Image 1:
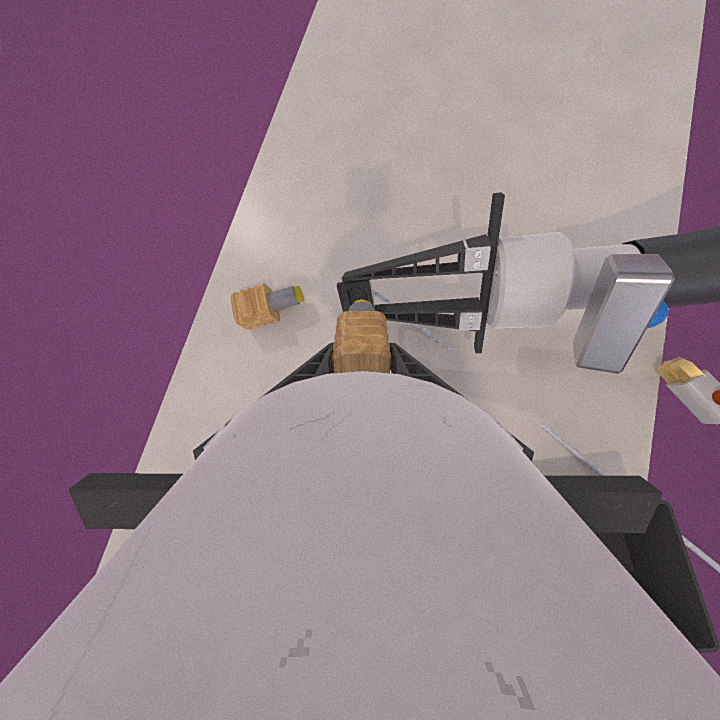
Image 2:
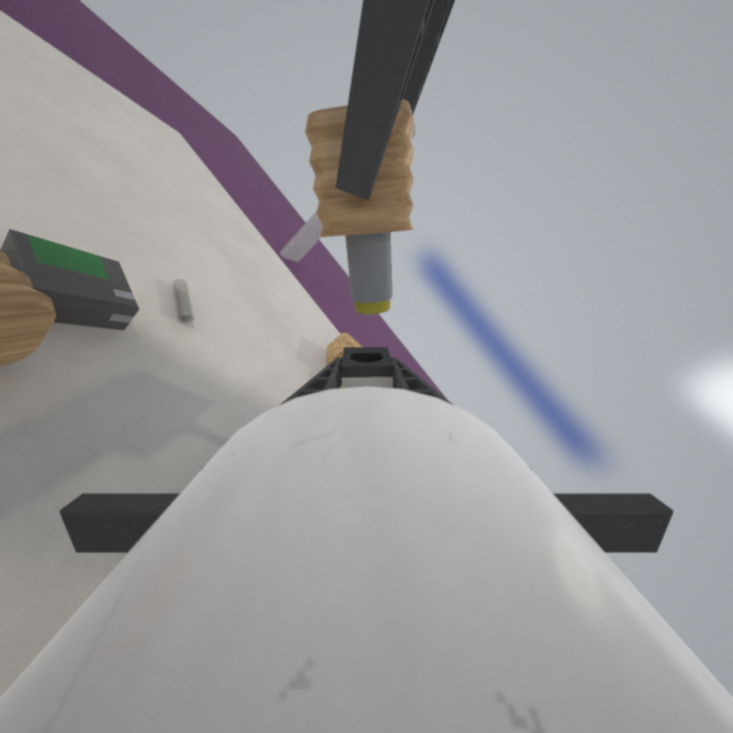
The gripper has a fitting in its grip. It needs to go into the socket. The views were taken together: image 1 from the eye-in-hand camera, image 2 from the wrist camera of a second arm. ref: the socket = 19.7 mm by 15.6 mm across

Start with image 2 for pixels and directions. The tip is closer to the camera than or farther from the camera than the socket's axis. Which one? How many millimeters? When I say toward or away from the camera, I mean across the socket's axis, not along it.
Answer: 7.7 mm closer
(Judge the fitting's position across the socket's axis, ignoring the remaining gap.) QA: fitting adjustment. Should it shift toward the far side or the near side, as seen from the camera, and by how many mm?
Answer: Far side, 7.7 mm
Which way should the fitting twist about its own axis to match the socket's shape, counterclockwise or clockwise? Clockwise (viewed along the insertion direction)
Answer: counterclockwise
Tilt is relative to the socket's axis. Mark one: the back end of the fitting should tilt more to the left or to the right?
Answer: right
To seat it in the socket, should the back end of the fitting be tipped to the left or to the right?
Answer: right
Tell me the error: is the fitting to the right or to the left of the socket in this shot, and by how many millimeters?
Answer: To the right, 3.3 millimeters
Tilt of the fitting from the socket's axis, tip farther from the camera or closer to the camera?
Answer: farther
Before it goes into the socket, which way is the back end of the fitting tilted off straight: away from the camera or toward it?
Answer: The back end is tilted 3° toward the camera.
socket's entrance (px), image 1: [355, 298]
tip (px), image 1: [361, 309]
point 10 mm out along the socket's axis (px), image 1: [354, 303]
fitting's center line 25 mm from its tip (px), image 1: [361, 327]
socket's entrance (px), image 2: [366, 355]
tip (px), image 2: [372, 309]
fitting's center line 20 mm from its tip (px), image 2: [370, 270]
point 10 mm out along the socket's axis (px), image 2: [366, 339]
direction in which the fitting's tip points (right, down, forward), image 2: [0.07, 0.88, 0.46]
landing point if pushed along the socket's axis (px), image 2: [372, 360]
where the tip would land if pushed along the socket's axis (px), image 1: [363, 294]
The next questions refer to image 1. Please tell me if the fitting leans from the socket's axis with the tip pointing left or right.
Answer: left
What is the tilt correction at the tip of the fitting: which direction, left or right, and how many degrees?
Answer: Right, 4°
